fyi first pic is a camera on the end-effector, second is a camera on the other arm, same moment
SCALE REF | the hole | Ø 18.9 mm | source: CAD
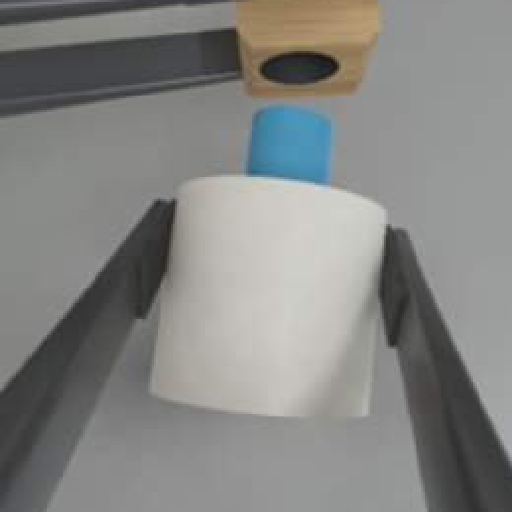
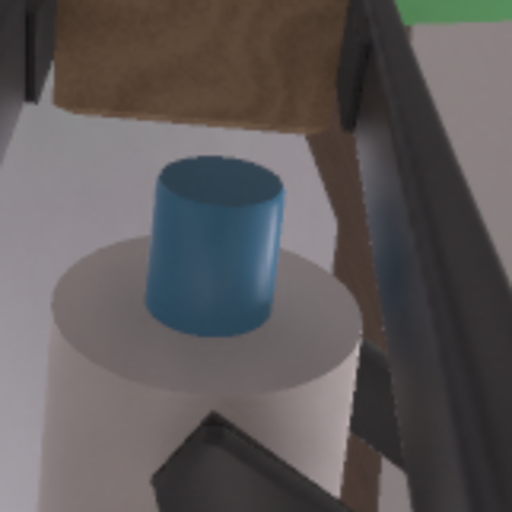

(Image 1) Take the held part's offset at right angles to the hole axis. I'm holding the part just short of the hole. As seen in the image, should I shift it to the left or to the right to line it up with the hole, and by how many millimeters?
To the right, 2 mm

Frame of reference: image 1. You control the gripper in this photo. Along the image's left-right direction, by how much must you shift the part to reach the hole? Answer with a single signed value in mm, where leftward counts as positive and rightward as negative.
-2 mm

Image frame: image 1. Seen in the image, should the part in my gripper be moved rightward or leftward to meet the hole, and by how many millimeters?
Rightward, 2 mm

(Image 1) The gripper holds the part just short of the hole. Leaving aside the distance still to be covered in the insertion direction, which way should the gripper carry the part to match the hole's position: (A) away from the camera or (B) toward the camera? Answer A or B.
A

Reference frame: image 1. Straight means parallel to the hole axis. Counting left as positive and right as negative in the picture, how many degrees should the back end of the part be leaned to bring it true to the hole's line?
-10°
